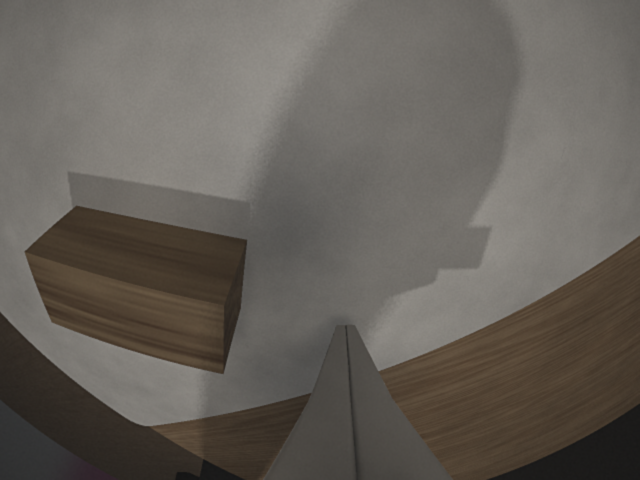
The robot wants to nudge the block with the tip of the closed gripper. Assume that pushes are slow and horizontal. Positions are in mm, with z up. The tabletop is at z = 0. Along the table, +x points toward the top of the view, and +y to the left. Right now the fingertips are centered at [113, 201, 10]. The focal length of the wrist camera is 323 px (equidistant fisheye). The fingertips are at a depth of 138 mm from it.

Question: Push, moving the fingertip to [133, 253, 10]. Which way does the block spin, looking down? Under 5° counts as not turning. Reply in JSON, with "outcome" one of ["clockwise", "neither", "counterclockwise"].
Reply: {"outcome": "neither"}
